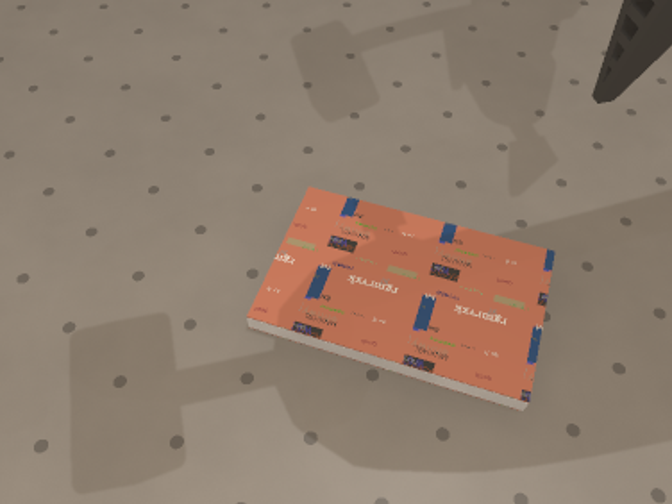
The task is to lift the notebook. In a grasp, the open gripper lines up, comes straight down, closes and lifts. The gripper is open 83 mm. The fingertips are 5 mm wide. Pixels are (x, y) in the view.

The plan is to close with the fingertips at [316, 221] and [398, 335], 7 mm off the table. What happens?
A finger hits the notebook on the way in.
